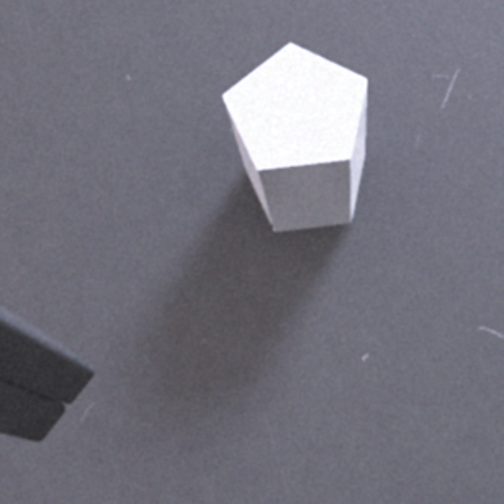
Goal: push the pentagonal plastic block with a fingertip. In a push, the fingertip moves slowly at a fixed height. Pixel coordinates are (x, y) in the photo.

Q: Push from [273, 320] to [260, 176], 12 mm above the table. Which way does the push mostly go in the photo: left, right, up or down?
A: up

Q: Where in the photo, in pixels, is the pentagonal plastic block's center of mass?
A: [303, 147]

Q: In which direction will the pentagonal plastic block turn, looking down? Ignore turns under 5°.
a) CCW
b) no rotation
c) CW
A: c
